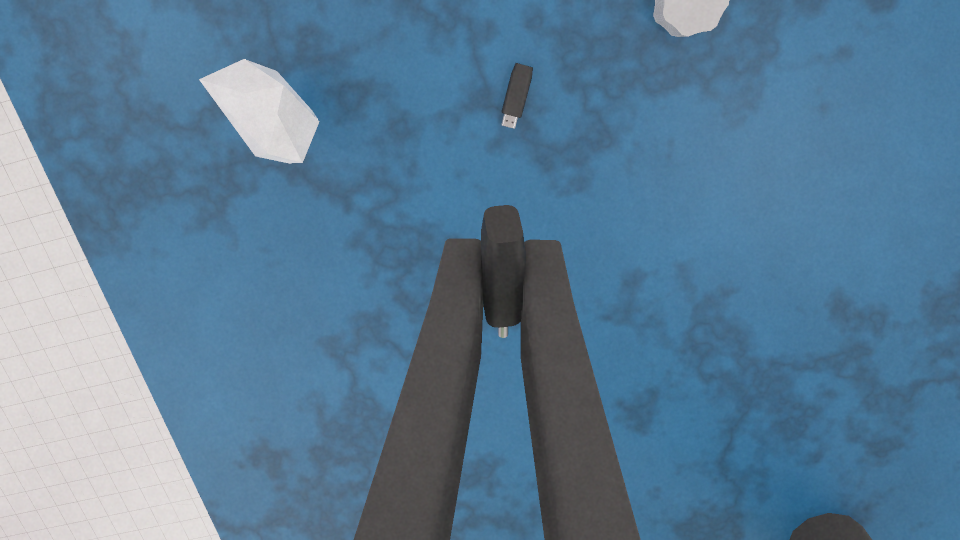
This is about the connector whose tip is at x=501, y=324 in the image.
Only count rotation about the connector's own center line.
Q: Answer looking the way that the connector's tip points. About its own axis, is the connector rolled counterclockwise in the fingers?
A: Yes
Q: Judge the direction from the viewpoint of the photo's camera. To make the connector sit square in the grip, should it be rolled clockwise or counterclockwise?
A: Clockwise
